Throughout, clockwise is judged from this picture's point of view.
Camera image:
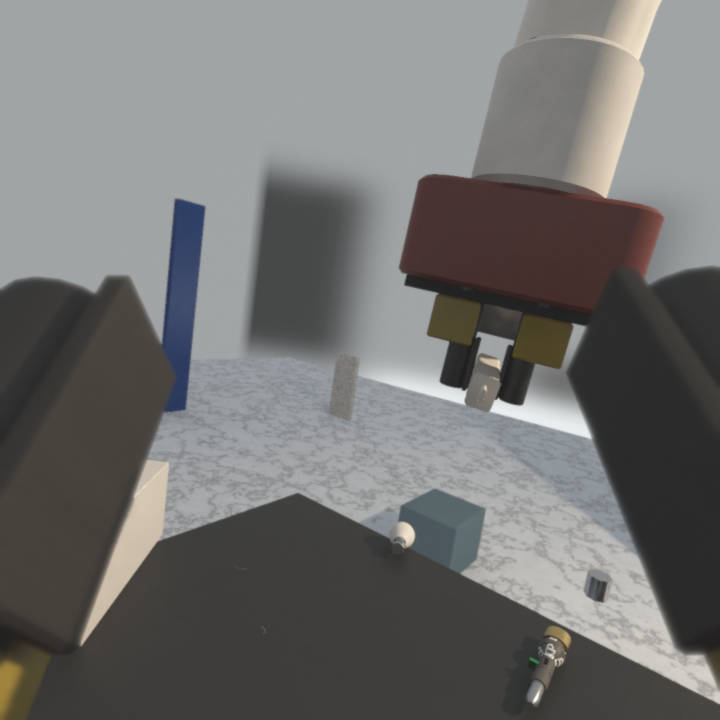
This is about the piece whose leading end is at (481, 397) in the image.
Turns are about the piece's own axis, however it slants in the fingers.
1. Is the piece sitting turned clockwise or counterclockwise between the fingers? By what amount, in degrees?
clockwise, 5°
